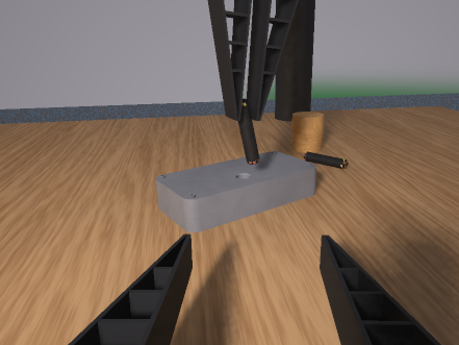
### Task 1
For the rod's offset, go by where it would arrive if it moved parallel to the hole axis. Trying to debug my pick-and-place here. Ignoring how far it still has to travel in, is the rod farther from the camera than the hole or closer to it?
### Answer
Closer
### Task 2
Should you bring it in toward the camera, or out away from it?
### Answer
Out away from it
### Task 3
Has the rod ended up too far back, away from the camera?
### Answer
No
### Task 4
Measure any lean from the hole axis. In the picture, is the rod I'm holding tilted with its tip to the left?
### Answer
No
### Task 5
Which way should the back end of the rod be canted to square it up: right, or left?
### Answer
It should be canted right.
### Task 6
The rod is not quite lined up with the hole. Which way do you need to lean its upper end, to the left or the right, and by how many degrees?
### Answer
To the right, 11°
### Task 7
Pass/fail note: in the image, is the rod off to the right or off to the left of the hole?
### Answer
Off to the right
